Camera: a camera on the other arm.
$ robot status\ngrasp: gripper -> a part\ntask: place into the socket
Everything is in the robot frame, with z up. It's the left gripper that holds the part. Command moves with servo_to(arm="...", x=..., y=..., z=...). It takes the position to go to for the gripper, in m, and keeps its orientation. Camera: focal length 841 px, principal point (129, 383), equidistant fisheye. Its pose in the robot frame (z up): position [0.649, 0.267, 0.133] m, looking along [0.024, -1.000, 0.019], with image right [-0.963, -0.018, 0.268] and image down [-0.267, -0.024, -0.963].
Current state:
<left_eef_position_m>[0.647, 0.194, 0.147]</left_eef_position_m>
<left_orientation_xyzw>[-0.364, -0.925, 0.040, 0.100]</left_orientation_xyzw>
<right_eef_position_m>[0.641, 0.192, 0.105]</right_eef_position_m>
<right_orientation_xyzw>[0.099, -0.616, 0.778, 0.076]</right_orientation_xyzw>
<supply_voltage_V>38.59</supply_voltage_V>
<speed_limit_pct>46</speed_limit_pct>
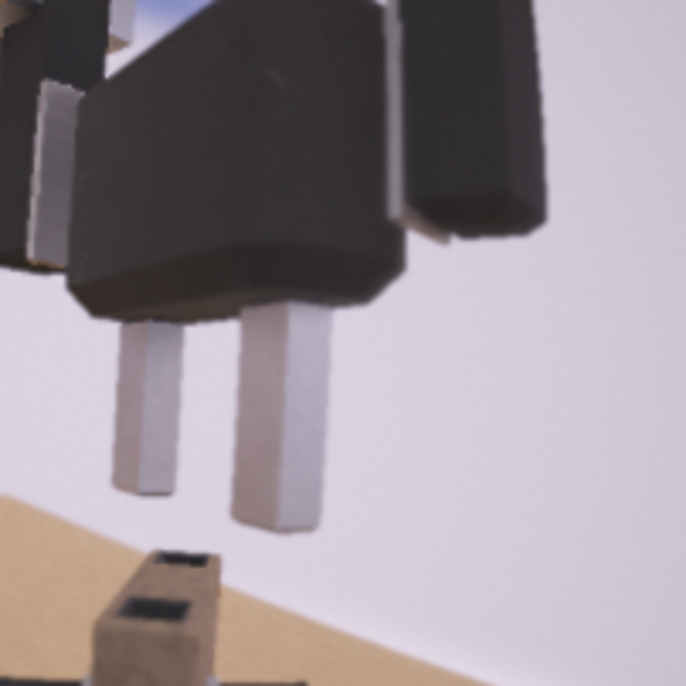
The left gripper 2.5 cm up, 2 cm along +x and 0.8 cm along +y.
servo_to(arm="left", x=0.667, y=0.202, z=0.172)
